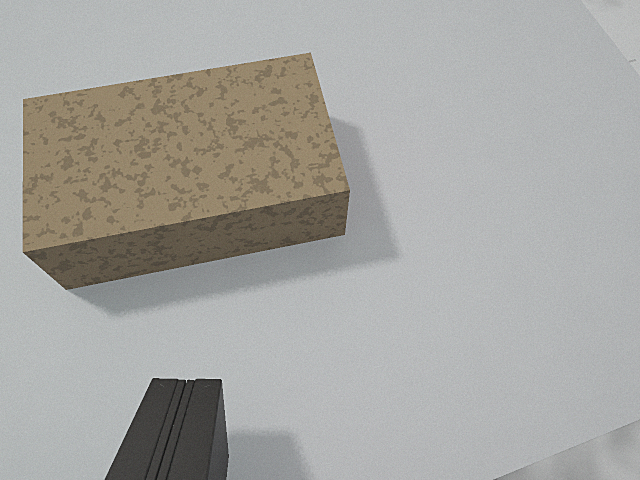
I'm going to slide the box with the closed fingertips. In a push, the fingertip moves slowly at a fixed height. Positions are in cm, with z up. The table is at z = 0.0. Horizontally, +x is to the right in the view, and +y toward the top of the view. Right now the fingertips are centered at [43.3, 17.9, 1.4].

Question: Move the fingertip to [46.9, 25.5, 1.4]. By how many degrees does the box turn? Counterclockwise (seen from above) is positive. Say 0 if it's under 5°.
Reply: 33
